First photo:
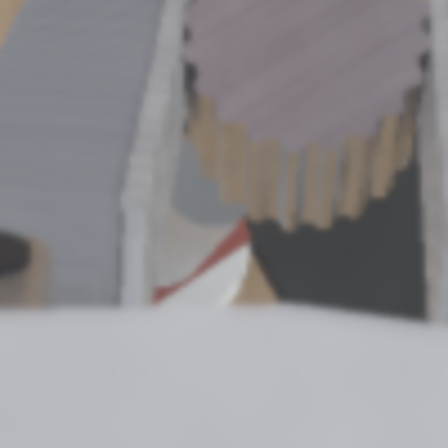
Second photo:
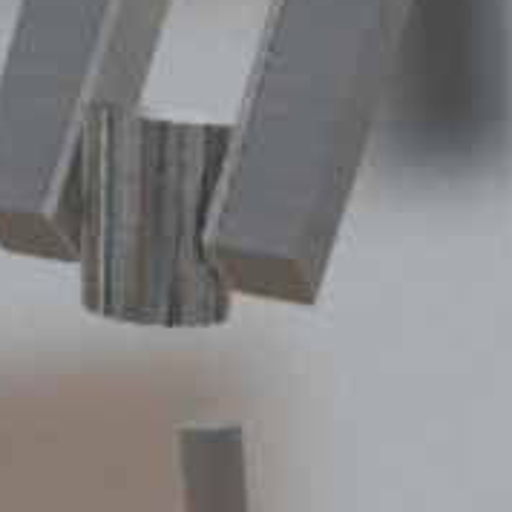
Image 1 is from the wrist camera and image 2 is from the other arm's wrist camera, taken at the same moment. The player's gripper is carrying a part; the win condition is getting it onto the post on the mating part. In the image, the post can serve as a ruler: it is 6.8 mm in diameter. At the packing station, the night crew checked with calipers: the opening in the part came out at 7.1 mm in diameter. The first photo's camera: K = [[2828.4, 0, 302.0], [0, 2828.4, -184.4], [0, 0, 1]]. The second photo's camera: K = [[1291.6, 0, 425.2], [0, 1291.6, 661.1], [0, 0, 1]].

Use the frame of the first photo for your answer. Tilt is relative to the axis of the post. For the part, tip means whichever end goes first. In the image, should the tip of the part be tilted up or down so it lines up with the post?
up
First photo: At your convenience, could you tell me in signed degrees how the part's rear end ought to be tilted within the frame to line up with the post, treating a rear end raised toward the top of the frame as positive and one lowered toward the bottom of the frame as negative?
-4°
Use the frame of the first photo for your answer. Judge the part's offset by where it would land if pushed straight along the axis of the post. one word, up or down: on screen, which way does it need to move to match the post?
down
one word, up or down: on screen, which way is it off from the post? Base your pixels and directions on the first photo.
up
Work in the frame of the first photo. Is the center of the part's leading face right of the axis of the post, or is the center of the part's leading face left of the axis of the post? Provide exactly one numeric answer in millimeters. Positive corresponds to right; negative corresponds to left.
4.1
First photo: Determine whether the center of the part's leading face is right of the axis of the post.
Yes
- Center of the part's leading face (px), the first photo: (301, 118)
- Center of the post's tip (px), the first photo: (212, 178)
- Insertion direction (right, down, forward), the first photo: [-0.18, 0.31, 0.93]
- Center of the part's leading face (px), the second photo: (156, 309)
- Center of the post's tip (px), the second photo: (210, 424)
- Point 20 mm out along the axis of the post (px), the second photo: (192, 226)
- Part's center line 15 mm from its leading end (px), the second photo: (161, 154)
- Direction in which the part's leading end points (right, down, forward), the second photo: [-0.13, 0.89, 0.44]
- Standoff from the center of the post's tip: 12.1 mm
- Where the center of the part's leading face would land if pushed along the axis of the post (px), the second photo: (167, 427)
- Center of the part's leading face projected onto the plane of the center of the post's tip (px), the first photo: (269, 155)
